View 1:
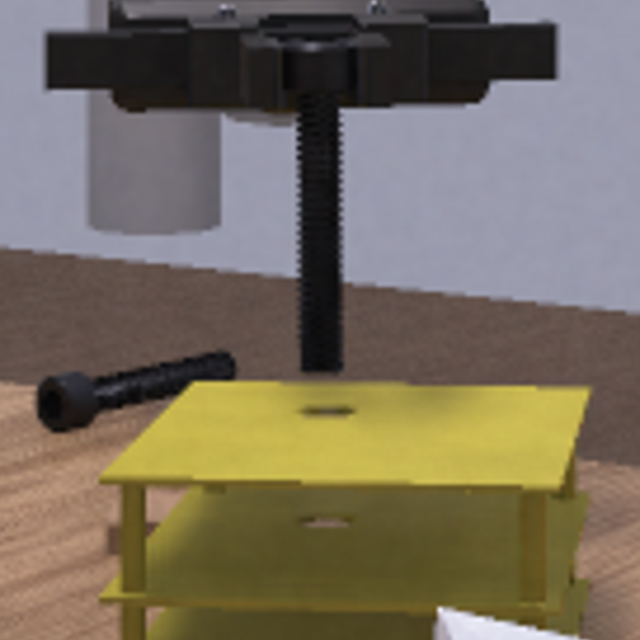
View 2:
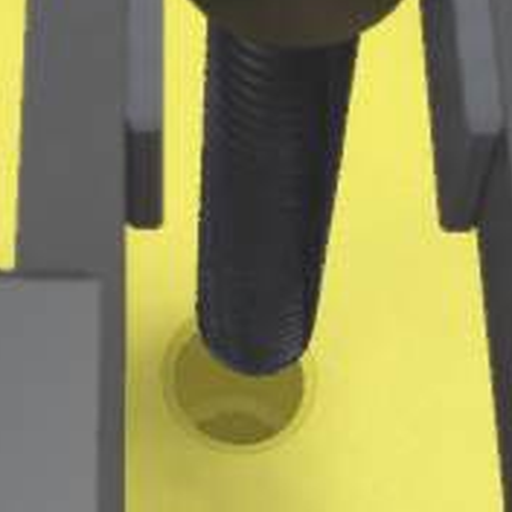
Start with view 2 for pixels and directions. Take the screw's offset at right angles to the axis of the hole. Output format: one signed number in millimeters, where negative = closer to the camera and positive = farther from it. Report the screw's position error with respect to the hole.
1.6

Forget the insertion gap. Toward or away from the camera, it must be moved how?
Toward the camera

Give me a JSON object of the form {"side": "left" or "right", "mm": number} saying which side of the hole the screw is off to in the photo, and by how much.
{"side": "right", "mm": 1.0}

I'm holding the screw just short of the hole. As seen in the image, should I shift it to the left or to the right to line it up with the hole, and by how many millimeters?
To the left, 1.0 mm

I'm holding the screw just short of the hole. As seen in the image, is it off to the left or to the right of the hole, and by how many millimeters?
To the right, 1.0 mm
